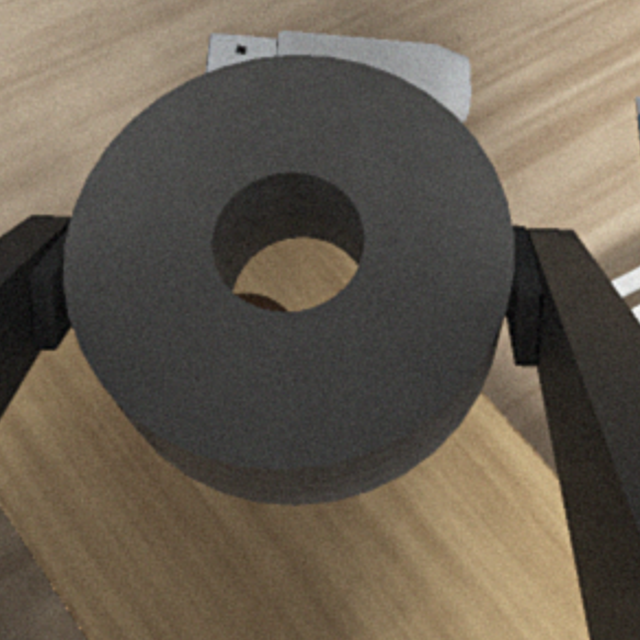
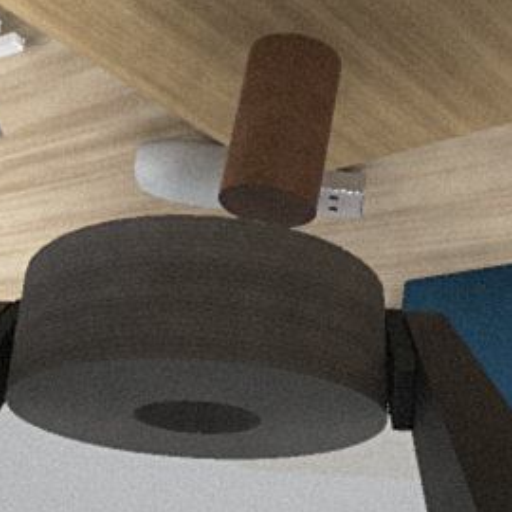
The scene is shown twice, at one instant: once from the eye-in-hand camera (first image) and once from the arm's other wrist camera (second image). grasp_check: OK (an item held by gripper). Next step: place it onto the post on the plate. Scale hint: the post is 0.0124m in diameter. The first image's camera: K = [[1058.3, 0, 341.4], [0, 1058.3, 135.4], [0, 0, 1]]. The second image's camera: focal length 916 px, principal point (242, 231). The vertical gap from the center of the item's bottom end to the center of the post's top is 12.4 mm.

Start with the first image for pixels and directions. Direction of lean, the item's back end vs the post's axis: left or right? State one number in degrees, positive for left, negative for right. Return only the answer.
8
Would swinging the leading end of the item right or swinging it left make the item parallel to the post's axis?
left
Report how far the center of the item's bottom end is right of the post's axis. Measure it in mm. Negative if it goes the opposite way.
5
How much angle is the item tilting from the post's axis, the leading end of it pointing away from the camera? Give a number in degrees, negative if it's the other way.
4
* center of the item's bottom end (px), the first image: (299, 299)
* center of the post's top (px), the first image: (246, 341)
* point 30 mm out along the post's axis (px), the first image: (257, 215)
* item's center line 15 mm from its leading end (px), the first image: (288, 239)
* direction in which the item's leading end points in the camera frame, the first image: [0.04, 0.51, 0.86]
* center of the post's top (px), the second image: (266, 206)
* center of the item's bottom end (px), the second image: (205, 294)
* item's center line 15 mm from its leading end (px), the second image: (197, 418)
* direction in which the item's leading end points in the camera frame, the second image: [0.04, -0.90, 0.44]
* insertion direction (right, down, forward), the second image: [0.18, -0.91, 0.38]
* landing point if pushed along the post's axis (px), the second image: (225, 201)
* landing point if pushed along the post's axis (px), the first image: (292, 344)
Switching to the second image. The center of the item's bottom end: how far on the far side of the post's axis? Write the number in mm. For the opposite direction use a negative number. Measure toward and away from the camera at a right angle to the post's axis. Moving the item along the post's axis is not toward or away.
1
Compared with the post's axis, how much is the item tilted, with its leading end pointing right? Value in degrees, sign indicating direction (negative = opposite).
-8
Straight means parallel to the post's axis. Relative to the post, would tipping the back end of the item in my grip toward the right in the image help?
No
